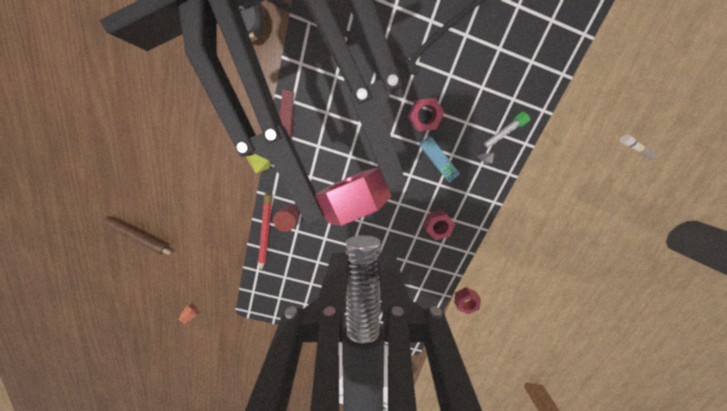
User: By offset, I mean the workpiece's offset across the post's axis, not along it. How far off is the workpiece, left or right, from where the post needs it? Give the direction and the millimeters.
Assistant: 2.0 mm left
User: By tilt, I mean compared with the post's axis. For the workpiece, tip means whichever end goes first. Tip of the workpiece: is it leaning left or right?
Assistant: Right.
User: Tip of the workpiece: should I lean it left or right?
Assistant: Left.
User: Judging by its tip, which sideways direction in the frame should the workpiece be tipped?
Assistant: Left
